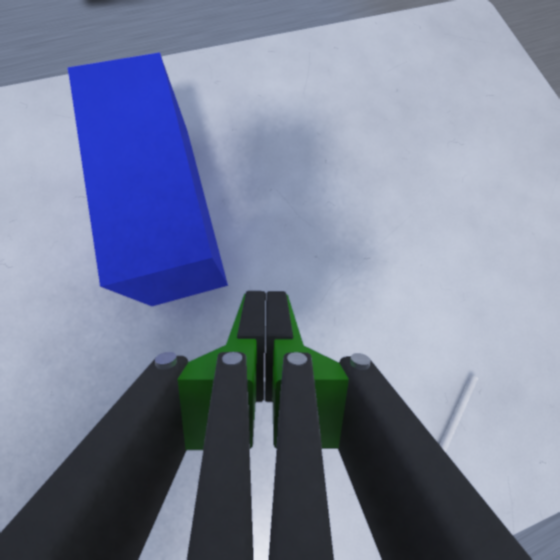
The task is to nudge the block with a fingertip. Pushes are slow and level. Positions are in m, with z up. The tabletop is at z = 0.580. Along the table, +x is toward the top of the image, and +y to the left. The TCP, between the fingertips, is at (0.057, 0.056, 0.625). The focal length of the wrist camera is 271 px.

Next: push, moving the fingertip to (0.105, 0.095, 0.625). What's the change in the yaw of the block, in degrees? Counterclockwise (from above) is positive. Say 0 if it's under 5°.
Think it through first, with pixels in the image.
The push goes from (265, 318) to (178, 212).
In the image, it goes mostly up.
The center of mass is at (155, 187). Projected to the push's height, it's at (139, 162).
The push's line passes through the center of mass.
Pushing up, through the center of mass, slides it with almost no turn.
Answer: 0

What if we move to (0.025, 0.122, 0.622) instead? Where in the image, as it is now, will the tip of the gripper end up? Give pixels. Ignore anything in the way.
(92, 403)

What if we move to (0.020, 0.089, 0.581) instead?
(201, 399)

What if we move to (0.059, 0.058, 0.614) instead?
(261, 316)

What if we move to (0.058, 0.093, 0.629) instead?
(169, 315)

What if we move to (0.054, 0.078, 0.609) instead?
(217, 329)

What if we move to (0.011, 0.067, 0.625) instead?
(234, 447)

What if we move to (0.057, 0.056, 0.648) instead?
(265, 310)

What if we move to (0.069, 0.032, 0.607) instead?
(315, 299)
